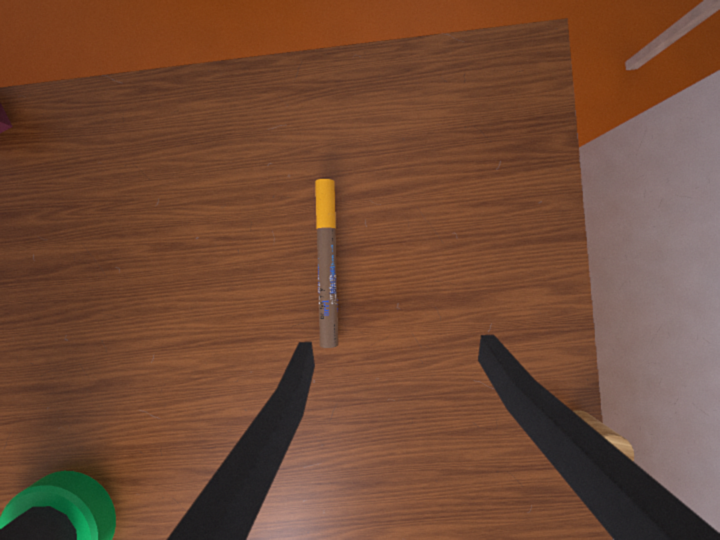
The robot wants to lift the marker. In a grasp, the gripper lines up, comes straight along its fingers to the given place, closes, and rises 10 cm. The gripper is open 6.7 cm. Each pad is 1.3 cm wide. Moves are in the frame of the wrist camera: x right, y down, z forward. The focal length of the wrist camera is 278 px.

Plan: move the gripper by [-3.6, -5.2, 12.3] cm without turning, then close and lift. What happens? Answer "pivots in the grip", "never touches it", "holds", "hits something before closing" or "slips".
holds

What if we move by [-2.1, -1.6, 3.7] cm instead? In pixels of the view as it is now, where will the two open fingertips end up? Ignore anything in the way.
[285, 304] and [409, 299]

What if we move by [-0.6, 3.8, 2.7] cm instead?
[309, 412] and [443, 408]

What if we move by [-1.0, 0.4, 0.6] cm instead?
[292, 360] and [450, 355]

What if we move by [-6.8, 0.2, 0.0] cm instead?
[147, 358] and [310, 352]
